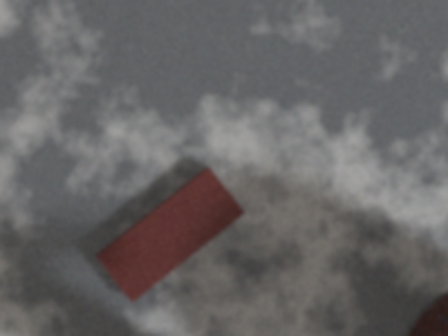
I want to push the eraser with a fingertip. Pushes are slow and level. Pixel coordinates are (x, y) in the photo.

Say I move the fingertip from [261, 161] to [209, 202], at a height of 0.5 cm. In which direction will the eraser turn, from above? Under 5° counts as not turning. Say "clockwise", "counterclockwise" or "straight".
straight
